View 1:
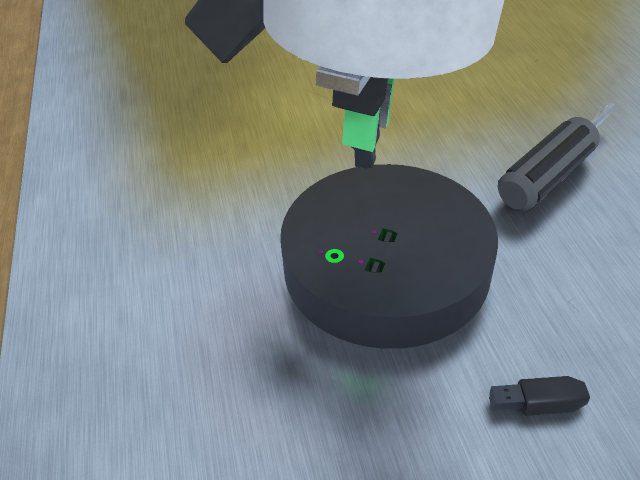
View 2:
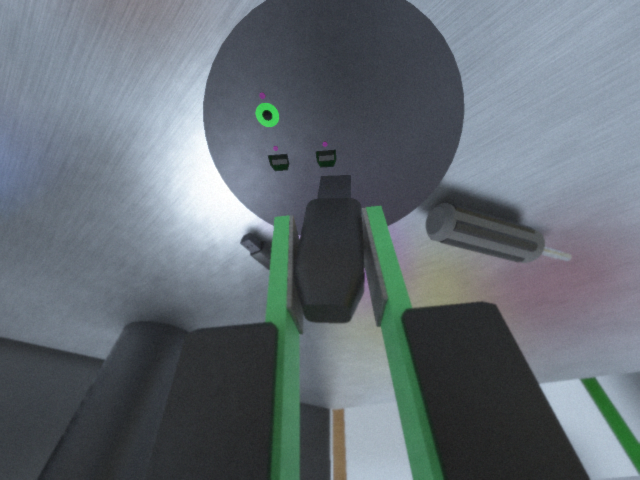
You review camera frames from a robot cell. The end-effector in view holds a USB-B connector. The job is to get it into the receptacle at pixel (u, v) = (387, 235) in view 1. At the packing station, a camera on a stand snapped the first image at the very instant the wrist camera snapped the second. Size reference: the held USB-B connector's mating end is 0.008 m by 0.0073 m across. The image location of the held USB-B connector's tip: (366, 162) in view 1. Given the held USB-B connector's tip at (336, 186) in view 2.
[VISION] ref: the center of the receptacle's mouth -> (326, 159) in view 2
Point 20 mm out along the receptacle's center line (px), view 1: (389, 204)
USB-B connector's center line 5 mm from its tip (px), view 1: (365, 153)
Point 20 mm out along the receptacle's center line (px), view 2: (326, 187)
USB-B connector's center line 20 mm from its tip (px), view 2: (332, 238)
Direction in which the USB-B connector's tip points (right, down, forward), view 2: [0.08, -0.72, 0.69]
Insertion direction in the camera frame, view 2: [0.01, -0.73, 0.68]
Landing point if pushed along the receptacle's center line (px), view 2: (333, 128)
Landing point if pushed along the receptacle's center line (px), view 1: (365, 224)
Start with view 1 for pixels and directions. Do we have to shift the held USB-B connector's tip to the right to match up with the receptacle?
Yes
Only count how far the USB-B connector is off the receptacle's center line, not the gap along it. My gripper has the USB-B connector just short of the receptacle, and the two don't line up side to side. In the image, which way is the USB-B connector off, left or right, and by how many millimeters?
Left, 10.9 mm
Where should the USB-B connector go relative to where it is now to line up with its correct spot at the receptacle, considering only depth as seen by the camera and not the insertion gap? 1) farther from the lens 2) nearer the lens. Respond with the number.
2
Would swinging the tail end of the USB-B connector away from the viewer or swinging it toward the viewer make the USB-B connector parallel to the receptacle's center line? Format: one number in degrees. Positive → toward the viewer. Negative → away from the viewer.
-3.3
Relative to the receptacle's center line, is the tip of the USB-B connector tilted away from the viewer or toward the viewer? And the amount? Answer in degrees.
3.3 degrees away
